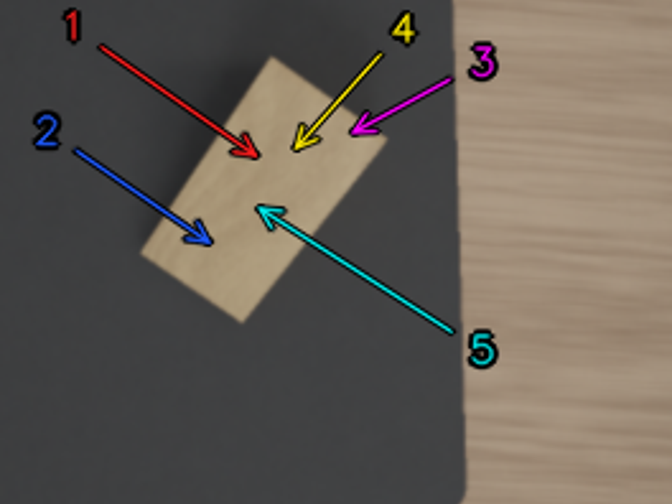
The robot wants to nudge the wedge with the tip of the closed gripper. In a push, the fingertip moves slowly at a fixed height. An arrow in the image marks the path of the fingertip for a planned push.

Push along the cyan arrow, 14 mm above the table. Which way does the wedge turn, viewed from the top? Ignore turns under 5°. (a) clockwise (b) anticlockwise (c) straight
a
